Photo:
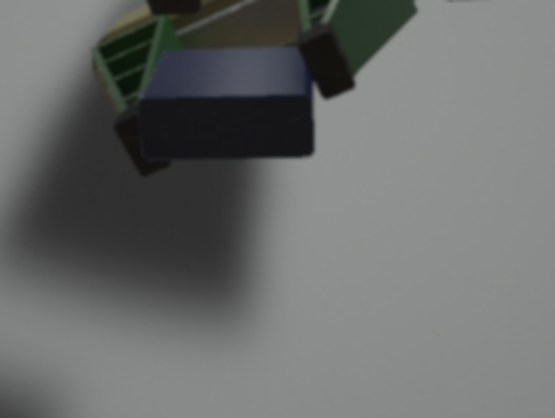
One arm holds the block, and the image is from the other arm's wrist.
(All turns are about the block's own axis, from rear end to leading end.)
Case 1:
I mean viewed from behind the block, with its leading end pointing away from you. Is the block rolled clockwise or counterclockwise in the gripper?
counterclockwise
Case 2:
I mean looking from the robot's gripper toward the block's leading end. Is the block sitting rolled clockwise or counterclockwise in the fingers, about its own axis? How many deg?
counterclockwise, 23°
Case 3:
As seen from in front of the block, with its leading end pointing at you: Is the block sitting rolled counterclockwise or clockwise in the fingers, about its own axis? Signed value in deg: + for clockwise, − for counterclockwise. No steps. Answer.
23
